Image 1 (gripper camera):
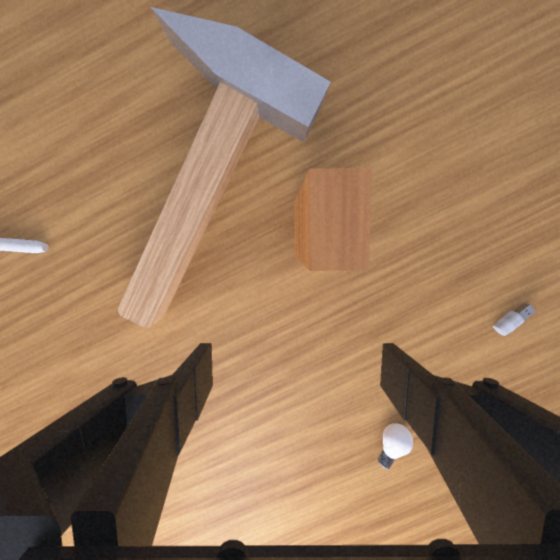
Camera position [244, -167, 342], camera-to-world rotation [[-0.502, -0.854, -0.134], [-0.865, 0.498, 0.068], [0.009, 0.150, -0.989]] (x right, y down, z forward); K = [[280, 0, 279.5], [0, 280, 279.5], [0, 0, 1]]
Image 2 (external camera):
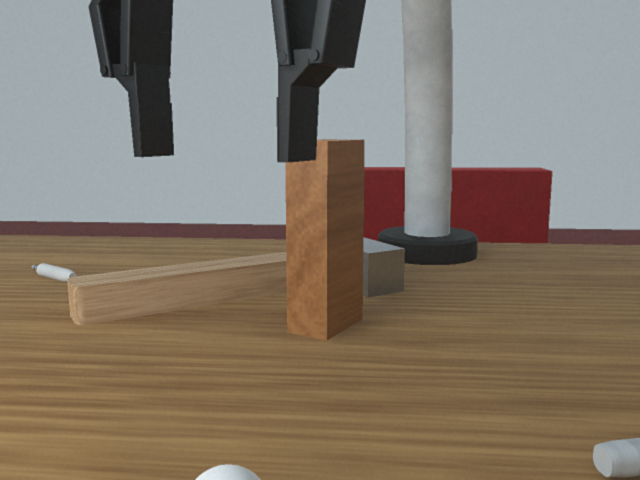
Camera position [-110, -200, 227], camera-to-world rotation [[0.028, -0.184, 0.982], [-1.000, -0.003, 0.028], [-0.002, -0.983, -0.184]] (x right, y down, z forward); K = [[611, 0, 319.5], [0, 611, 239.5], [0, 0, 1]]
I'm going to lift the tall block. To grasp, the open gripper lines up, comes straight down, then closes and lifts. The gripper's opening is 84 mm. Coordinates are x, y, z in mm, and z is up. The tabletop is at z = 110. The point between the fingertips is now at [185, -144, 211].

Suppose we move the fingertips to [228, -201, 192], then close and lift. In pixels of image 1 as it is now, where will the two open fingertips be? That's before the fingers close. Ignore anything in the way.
[268, 231] and [426, 232]

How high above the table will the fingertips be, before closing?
82 mm

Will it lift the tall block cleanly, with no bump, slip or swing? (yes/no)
yes

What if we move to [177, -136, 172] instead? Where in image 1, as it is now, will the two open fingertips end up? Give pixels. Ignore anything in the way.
[223, 353] and [354, 353]

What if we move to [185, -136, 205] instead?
[203, 365] and [364, 366]
